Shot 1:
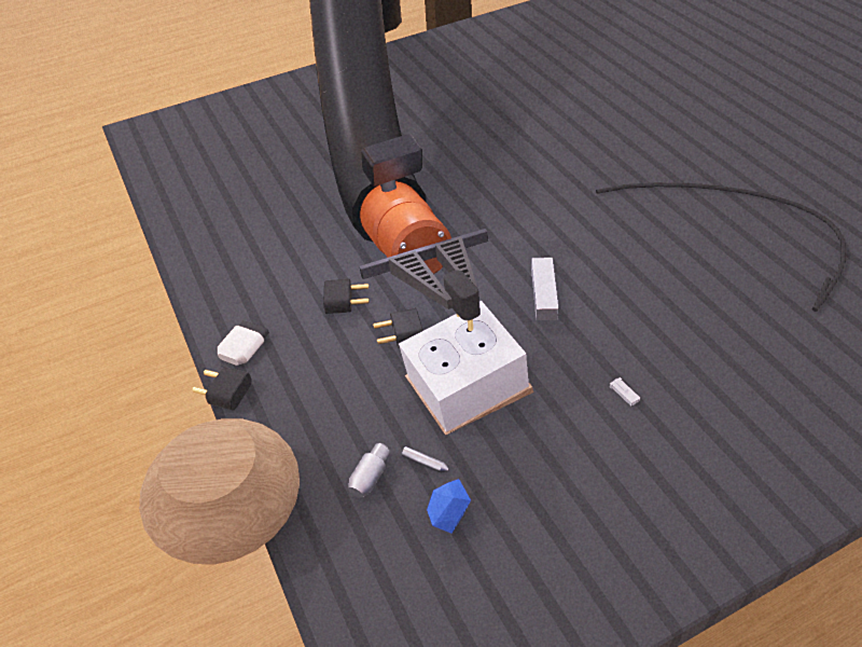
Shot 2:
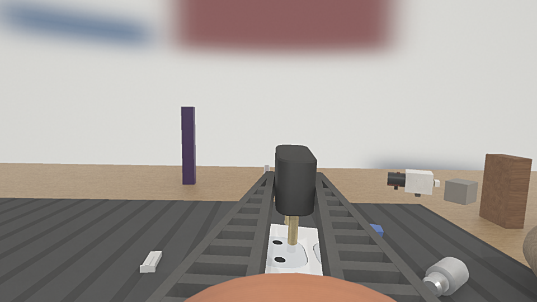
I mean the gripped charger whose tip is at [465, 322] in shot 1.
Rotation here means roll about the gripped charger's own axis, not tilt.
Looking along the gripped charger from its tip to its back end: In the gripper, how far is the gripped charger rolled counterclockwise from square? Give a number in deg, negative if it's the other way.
-6
